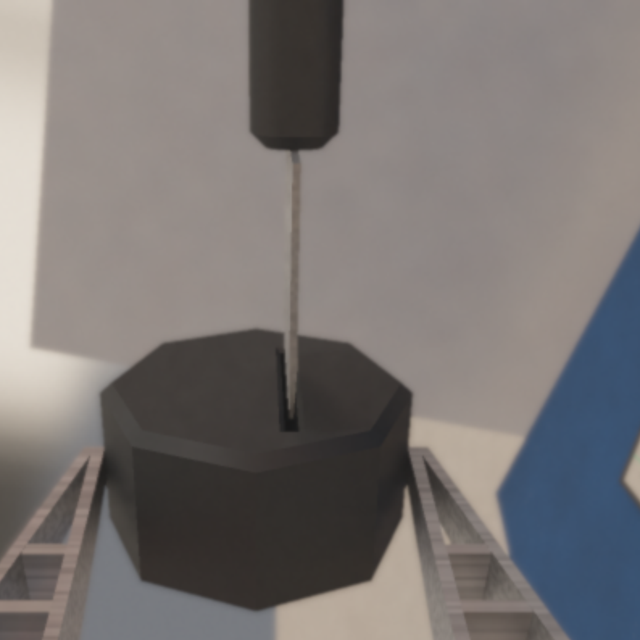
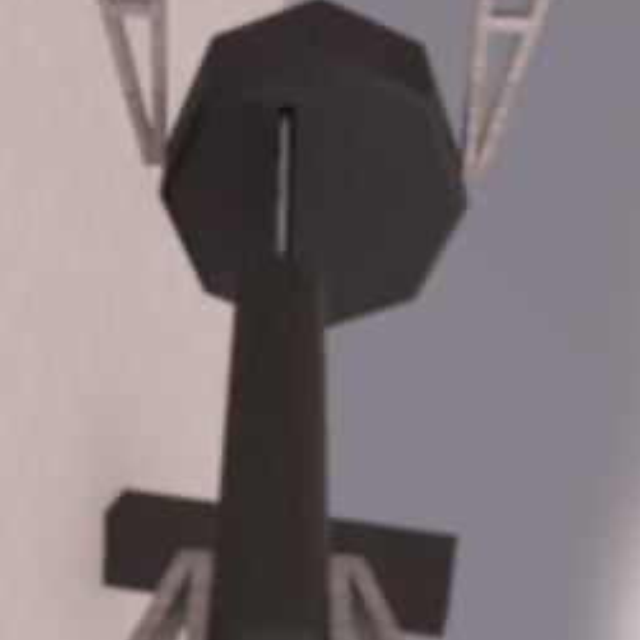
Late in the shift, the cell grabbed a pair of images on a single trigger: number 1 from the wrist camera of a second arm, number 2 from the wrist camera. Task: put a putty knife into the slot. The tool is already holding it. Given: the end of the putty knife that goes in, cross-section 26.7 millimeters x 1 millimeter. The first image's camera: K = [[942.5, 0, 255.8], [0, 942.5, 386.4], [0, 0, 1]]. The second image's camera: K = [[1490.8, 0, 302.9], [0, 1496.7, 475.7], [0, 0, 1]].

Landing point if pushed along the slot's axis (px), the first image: (288, 391)
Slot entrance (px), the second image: (281, 196)
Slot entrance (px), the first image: (289, 385)
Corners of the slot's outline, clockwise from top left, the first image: (280, 349), (292, 349), (299, 429), (285, 429)
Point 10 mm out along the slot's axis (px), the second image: (280, 227)
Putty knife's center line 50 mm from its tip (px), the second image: (277, 366)
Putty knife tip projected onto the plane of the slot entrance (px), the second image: (283, 183)
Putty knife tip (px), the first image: (288, 383)
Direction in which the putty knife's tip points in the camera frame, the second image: [0.00, -0.59, 0.81]
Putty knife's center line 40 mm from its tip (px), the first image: (293, 99)
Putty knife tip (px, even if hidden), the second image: (282, 187)
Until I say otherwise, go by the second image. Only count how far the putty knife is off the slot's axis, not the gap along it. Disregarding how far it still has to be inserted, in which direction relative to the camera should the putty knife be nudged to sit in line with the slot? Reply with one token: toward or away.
away
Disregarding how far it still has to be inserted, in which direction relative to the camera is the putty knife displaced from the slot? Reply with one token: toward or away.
toward
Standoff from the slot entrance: 1.3 mm
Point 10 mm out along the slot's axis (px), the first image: (290, 322)
